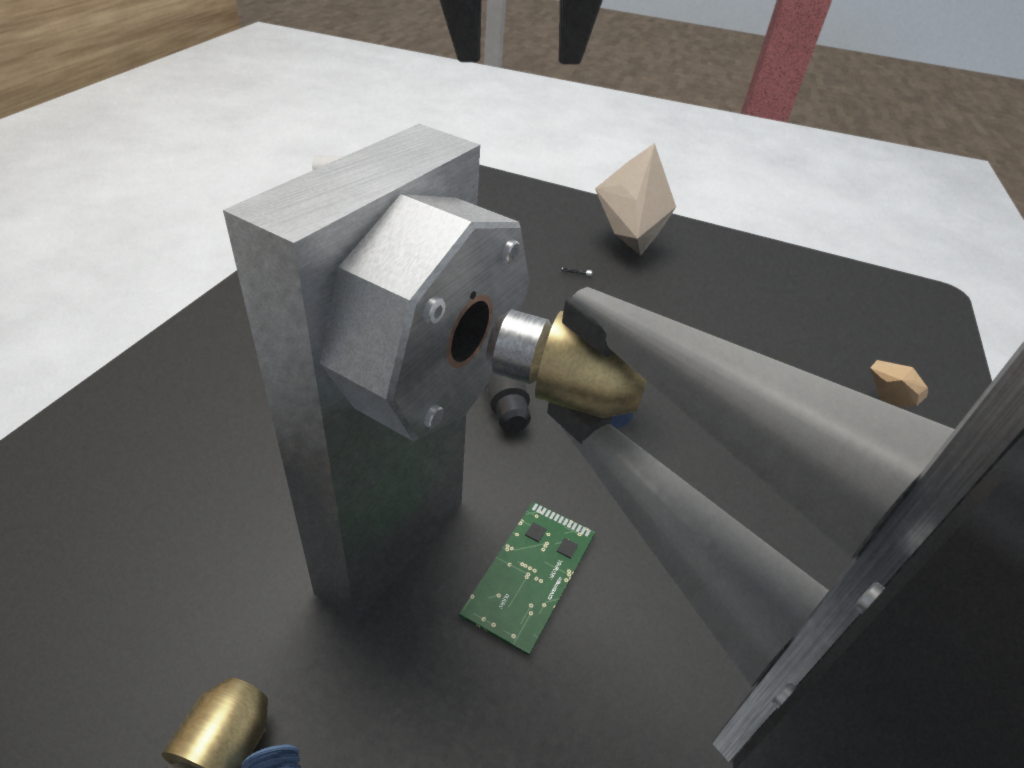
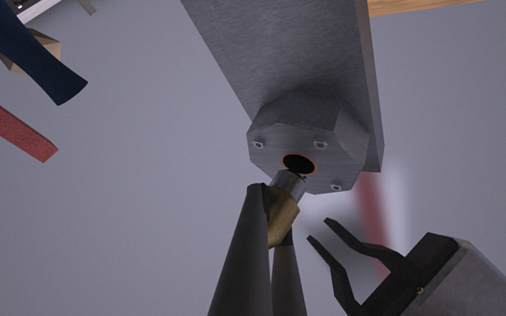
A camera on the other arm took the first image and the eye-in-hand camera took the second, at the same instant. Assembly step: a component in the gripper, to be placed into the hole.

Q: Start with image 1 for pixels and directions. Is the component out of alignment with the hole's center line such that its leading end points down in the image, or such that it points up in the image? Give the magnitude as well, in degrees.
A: down, 9°
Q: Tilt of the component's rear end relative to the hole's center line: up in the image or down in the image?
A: up
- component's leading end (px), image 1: (494, 339)
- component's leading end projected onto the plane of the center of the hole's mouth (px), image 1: (471, 328)
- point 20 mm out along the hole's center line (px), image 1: (539, 364)
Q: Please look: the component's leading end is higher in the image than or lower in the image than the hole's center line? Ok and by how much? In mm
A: higher, 0.8 mm
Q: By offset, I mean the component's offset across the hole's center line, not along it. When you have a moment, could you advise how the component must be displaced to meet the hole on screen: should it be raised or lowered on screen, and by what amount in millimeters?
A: Lowered, 0.8 mm
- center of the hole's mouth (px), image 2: (298, 164)
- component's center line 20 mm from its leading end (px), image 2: (272, 209)
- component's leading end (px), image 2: (294, 176)
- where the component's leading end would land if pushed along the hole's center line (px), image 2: (298, 165)
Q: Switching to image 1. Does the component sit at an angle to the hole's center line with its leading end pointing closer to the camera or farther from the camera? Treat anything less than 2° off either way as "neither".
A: closer
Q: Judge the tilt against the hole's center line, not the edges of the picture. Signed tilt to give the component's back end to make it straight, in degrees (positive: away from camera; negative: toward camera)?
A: -11°
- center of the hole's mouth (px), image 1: (470, 331)
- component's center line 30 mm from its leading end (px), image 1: (613, 373)
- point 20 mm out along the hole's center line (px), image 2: (286, 198)
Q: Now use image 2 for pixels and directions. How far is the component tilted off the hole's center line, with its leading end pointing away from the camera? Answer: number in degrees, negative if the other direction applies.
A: -6
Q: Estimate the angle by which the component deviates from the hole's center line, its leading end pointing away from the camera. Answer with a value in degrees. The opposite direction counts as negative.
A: -6
